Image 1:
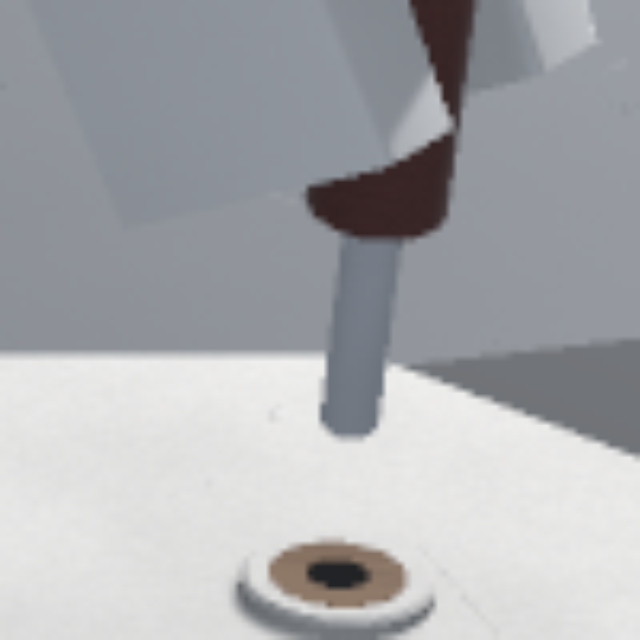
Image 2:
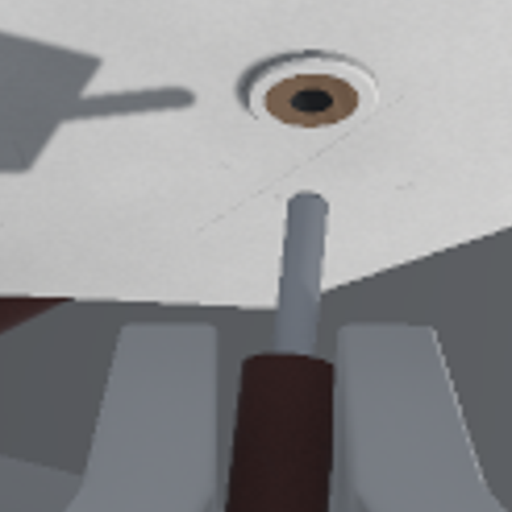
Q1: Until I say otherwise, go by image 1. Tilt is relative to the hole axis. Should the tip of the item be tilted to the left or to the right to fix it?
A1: The tip should be tilted to the right.
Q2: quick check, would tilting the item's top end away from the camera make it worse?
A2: no
